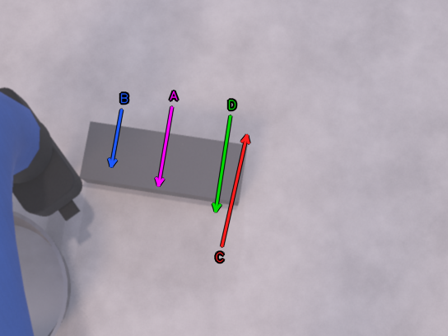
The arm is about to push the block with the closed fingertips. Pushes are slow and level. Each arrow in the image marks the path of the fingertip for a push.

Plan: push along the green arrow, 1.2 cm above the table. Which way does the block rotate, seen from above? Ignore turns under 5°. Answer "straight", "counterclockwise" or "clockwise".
clockwise

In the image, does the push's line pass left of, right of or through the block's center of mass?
Right of it

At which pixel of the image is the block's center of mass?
(165, 164)

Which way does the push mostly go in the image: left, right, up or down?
down

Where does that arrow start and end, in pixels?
From (230, 116) to (215, 210)
